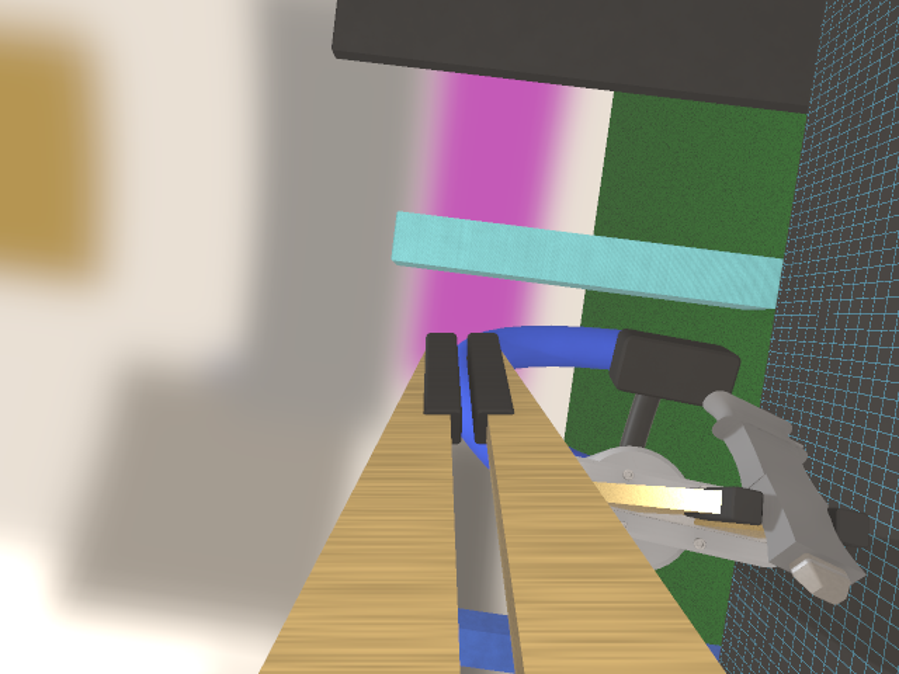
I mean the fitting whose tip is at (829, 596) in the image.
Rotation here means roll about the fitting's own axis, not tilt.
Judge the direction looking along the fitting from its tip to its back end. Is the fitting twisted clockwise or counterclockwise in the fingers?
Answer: clockwise
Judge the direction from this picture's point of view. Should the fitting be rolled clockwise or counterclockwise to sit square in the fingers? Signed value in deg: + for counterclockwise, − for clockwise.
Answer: 17
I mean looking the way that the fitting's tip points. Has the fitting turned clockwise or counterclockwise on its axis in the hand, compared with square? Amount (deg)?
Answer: 17° counterclockwise
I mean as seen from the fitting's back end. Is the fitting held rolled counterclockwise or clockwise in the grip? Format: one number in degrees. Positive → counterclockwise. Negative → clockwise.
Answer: 17
